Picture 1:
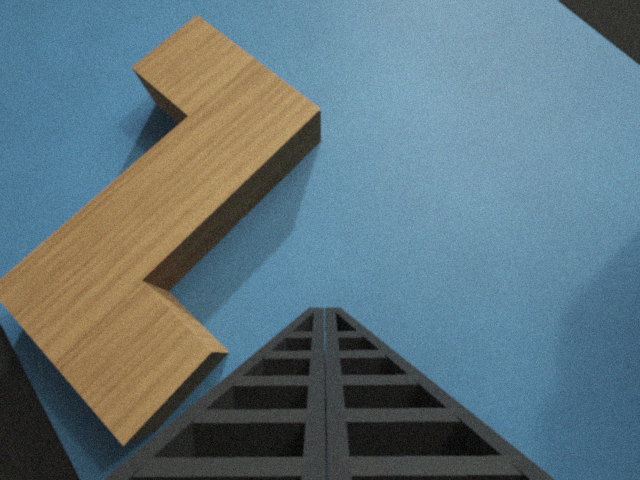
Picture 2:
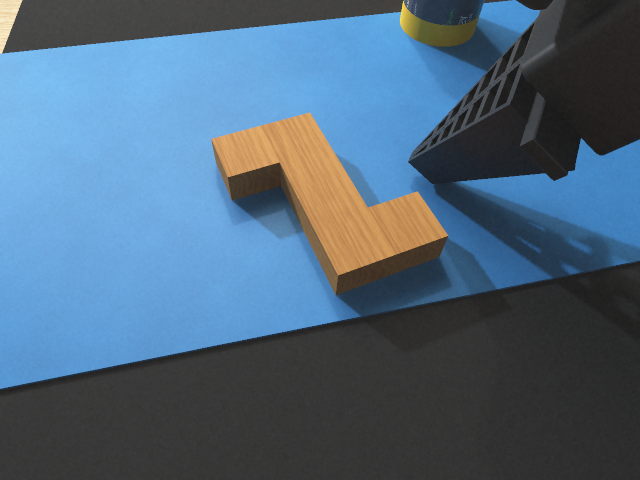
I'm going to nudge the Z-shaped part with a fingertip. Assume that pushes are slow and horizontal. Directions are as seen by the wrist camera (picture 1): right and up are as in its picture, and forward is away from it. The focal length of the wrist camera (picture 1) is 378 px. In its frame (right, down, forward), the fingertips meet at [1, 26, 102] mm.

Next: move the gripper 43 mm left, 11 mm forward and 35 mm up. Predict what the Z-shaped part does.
It slides along with almost no turn.

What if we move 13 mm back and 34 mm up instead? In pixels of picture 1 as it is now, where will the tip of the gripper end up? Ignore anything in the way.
[325, 205]
